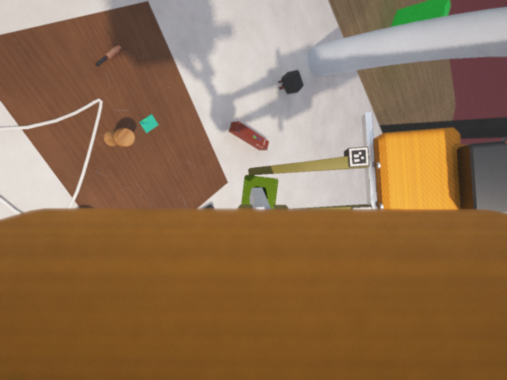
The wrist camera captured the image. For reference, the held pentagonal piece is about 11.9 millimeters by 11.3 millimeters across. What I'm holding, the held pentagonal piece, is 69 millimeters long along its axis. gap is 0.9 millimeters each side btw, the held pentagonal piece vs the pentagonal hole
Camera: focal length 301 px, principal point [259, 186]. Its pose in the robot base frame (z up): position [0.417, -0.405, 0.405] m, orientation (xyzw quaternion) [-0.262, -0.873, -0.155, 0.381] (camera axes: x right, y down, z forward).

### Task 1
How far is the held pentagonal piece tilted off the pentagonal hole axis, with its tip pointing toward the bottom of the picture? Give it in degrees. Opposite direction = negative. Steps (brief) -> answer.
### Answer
Tip at [257, 194]
30 mm back along its center line: [259, 202]
If it were straight, that would be at [256, 196]
The difference has a component of 5.8 px toward the bottom of the picture
At about 1.56 px/mm, that's 5.8 / 1.56 = 3.7 mm
Its back end leans asin(3.7 / 30) = 7° that way, so its tip points toward the top of the picture
Answer: -7

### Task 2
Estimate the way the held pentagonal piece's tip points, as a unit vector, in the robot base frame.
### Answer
[-0.63, 0.33, -0.70]

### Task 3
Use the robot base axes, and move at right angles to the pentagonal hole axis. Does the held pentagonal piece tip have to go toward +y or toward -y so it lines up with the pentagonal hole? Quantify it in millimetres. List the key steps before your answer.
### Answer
Move to the right ≈ 1.6 mm, along [-0.57, 0.34, 0.75]
Move toward the bottom of the picture ≈ 0.9 mm, along [0.57, 0.82, 0.06]
y: 1.6 × 0.34 + 0.9 × 0.82 = 1.3 mm
Answer: 1.3 mm +y

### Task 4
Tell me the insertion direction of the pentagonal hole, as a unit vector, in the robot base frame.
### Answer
[-0.60, 0.46, -0.66]

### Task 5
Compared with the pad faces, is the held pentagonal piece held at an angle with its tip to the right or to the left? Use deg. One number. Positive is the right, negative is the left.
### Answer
-4

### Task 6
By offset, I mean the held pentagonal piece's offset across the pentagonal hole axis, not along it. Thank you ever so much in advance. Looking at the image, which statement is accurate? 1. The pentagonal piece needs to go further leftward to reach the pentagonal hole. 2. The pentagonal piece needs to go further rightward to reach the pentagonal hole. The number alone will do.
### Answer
2

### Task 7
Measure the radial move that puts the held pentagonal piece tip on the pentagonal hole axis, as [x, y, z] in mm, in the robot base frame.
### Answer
[-0.4, 1.3, 1.2]

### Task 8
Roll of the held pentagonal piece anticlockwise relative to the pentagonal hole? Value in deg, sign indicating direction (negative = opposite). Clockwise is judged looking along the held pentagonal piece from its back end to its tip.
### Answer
+11

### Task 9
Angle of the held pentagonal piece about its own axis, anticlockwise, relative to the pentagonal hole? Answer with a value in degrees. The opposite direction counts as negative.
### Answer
+11

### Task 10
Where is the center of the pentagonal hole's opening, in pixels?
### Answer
[259, 194]

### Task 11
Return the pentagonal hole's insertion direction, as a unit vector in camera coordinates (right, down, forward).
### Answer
[0.00, -0.02, 1.00]

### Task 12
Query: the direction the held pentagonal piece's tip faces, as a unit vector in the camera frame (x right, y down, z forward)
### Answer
[-0.05, -0.14, 0.99]

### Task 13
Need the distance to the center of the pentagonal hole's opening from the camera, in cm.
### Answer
25.2 cm

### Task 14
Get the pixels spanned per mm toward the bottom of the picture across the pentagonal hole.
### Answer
1.2

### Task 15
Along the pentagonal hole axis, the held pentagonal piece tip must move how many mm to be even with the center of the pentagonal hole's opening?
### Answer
Hard to tell when looking along the axis: probably 14 to 40 mm. A look from the side would help.

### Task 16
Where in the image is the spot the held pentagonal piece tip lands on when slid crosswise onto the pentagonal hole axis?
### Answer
[259, 195]

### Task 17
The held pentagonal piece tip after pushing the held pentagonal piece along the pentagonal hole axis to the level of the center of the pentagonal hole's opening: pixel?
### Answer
[257, 192]
